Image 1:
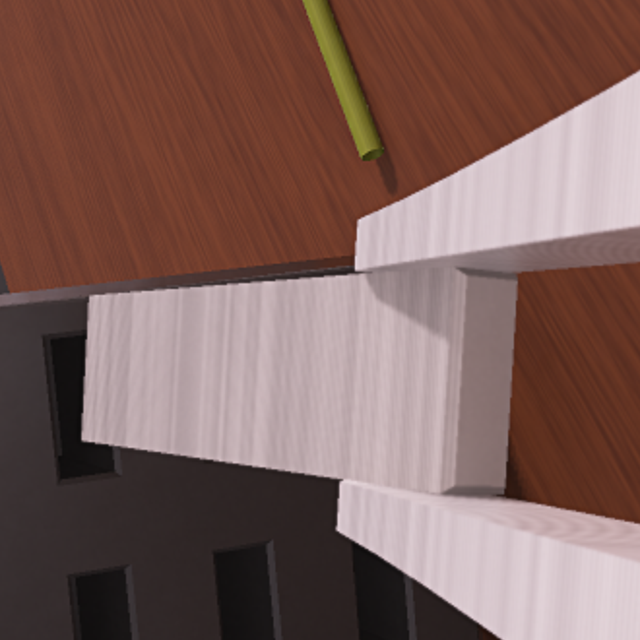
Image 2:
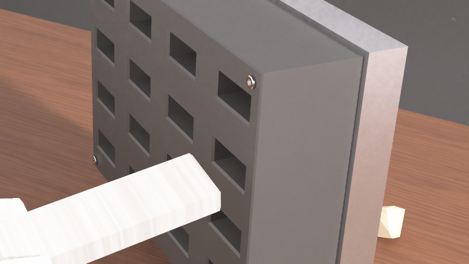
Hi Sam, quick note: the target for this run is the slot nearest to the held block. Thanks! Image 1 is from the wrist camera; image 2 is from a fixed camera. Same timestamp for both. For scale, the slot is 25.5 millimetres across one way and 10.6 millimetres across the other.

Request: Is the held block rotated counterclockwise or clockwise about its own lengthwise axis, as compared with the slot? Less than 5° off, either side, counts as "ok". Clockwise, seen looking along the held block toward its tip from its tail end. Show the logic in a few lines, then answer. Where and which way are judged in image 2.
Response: Across its tip, its midline runs from [193, 162] to [220, 199]
Matched to the slot, that would run from [193, 166] to [220, 195]
So it's rolled about 10° clockwise
So: clockwise
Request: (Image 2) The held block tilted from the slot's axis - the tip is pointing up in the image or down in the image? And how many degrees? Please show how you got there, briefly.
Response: Tip at [206, 180]
50 mm back along its center line: [79, 228]
If it were straight, that would be at [77, 209]
The difference has a component of 19.4 px down in the image
At about 2.88 px/mm, that's 19.4 / 2.88 = 6.7 mm
Its tail end leans asin(6.7 / 50) = 8° that way, so its tip points up in the image
So: up, 8°
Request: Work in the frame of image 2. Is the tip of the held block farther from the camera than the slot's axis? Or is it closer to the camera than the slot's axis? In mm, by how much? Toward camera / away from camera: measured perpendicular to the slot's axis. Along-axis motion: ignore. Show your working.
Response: Image 2: tip at [206, 180], slot at [227, 164]
Image 1: tip at [106, 369], slot at [82, 406]
Let g be the gap along the axis, d the offset away from image 2's camera, and s the offset downward in image 2
s ≈ 4.2 mm
In image 2 it looks 9.0 mm out along the axis: 0.9 g + 0.44 d = 9.0
In image 1 it looks -6.9 mm across the axis (down is positive): 0.64 d - 0.77 s = -6.9
Solving: g = 12.8 mm, d = -5.7 mm
So: closer, 5.7 mm
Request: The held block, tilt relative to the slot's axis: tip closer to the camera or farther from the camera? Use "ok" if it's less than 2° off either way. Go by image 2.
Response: closer
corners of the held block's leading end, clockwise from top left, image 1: [90, 301], [128, 305], [121, 435], [83, 434]
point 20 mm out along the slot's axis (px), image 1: [124, 413]
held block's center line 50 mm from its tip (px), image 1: [305, 376]
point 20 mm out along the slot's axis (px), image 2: [180, 174]
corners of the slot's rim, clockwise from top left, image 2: [213, 138], [244, 167], [243, 192], [211, 161]
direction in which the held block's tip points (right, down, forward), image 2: [0.88, -0.32, 0.36]
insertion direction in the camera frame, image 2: [0.88, -0.17, 0.45]
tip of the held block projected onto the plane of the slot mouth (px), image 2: [236, 173]
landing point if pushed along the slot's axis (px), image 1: [80, 367]
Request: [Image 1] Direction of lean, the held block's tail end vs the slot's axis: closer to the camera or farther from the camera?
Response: farther
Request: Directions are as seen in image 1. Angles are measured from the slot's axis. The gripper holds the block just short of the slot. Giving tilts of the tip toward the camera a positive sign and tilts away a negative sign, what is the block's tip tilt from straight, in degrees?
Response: +10°
